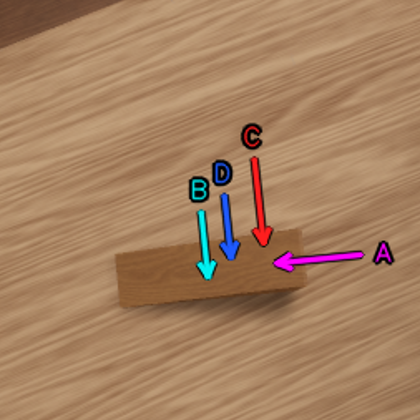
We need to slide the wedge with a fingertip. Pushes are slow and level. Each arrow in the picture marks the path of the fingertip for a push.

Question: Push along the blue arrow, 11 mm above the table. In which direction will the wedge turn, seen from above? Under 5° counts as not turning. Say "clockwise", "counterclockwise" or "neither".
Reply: neither

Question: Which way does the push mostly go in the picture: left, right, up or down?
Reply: down
